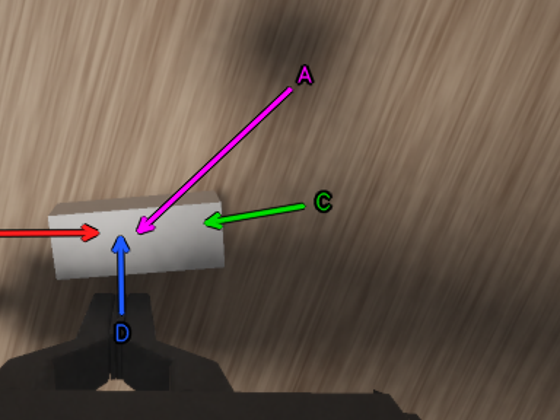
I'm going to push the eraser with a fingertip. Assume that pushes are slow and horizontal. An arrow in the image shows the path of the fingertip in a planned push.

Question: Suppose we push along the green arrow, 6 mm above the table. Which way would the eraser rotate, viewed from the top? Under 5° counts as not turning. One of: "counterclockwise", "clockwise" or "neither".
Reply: neither
